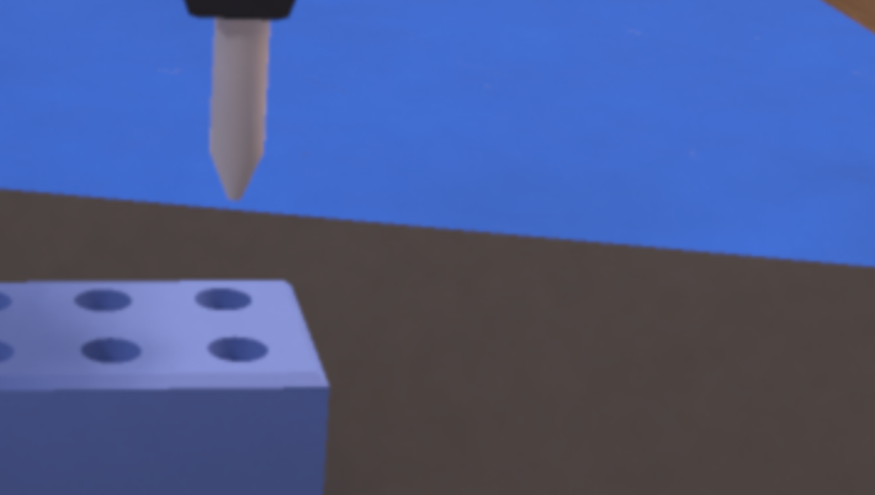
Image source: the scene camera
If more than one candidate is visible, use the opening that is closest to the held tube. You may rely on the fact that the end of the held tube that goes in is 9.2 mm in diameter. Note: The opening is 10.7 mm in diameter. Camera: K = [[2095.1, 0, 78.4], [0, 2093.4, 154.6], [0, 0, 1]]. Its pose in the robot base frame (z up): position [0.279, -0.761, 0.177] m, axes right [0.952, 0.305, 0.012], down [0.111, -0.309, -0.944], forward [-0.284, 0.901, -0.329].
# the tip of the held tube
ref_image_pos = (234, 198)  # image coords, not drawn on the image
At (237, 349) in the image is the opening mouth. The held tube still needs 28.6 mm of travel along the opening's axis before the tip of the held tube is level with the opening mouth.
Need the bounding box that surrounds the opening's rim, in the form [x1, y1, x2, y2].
[207, 336, 268, 362]
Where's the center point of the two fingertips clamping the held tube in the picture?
(238, 7)
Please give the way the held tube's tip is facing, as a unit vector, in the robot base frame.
[0.01, -0.08, -1.00]
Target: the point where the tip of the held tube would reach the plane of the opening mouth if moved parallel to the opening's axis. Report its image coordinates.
(228, 352)
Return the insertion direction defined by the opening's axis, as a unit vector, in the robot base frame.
[0.00, 0.00, -1.00]
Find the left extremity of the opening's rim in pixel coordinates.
(207, 347)
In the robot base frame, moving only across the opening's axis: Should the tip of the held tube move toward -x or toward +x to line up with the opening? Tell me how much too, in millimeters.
+x, 1 mm
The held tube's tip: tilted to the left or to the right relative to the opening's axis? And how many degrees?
Left, 0.2 deg
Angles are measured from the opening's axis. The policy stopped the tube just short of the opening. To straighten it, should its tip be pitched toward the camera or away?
Its tip should be pitched away from the camera.
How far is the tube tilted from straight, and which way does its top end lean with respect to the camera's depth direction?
4.6 degrees, top end away from the camera
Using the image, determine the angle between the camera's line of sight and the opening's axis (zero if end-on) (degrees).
65.7 deg
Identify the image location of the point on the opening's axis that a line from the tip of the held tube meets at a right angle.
(244, 196)
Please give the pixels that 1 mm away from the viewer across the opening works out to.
2.4
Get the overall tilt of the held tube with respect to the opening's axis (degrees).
4.7 deg
